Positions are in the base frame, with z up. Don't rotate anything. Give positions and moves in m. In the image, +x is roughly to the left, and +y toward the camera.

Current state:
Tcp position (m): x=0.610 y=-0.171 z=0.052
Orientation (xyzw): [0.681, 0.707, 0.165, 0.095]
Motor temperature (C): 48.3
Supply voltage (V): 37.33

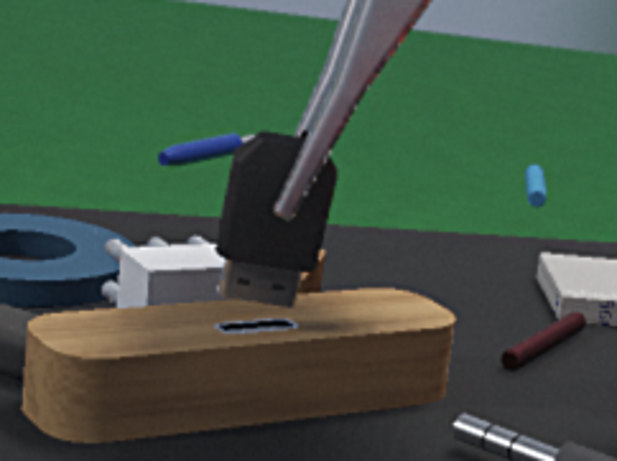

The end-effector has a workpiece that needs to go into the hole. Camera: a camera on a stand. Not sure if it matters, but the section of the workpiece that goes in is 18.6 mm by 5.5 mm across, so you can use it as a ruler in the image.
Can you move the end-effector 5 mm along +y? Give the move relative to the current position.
x=0.000 y=0.005 z=0.000
